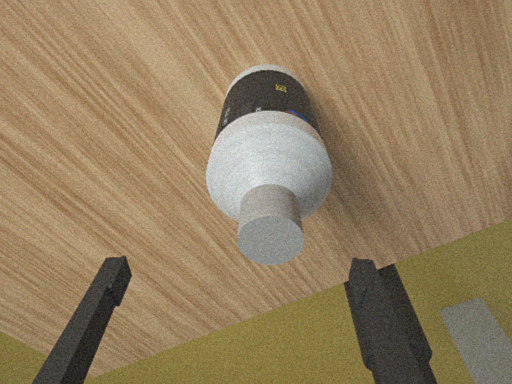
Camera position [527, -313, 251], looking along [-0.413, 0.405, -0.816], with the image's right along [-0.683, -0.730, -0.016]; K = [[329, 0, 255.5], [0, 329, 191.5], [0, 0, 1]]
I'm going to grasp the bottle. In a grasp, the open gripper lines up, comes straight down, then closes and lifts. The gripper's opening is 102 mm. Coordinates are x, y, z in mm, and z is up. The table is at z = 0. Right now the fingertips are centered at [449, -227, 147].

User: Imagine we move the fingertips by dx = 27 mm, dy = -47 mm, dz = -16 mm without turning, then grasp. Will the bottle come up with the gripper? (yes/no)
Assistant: no

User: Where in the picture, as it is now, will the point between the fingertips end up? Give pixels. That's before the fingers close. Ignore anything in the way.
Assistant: [275, 149]

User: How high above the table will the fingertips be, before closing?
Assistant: 131 mm
